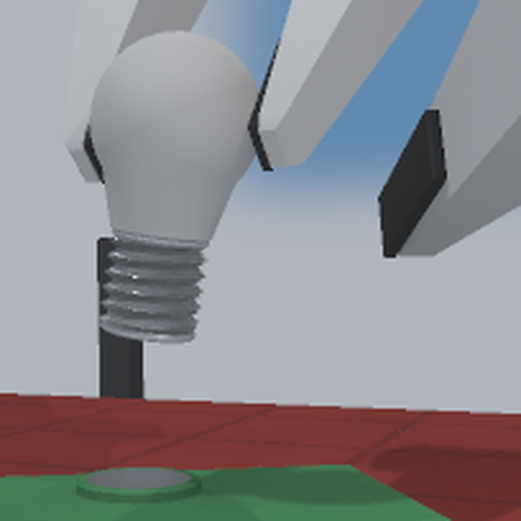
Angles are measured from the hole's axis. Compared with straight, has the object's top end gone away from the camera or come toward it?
Toward
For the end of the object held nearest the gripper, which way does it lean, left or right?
right
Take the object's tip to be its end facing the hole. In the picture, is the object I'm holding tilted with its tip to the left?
Yes
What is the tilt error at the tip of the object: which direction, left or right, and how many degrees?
Left, 9°
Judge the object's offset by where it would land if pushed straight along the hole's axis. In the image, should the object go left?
Yes
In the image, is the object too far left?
No
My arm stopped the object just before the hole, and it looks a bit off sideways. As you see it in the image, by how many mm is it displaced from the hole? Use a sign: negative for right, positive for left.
-1.6 mm
